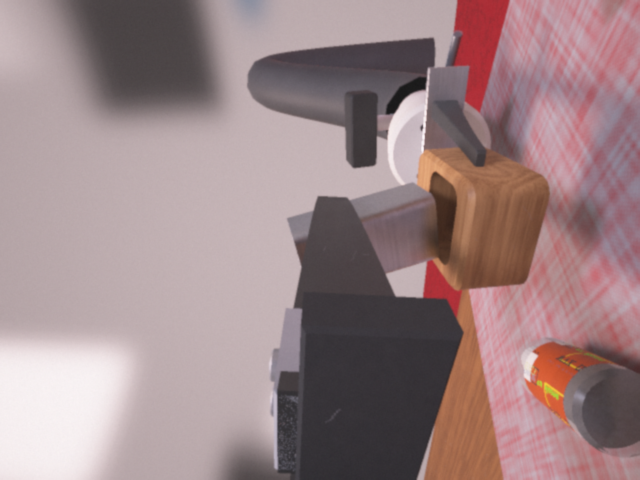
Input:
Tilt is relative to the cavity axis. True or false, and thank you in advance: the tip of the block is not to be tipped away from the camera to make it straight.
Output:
True
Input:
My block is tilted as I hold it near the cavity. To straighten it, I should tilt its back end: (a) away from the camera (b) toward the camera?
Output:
a
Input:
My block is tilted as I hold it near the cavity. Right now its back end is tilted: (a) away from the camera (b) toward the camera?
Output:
b
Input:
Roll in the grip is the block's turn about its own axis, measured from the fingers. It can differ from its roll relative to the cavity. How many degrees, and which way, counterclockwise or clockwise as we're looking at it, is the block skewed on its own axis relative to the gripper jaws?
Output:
3 degrees counterclockwise
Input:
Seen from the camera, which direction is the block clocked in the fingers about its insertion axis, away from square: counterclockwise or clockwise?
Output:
counterclockwise
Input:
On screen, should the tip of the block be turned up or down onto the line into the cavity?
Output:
down
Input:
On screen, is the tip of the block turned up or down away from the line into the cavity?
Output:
up
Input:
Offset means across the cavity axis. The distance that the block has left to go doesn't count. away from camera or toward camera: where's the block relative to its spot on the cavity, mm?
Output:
away from camera, 5 mm
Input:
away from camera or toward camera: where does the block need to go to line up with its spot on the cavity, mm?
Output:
toward camera, 5 mm
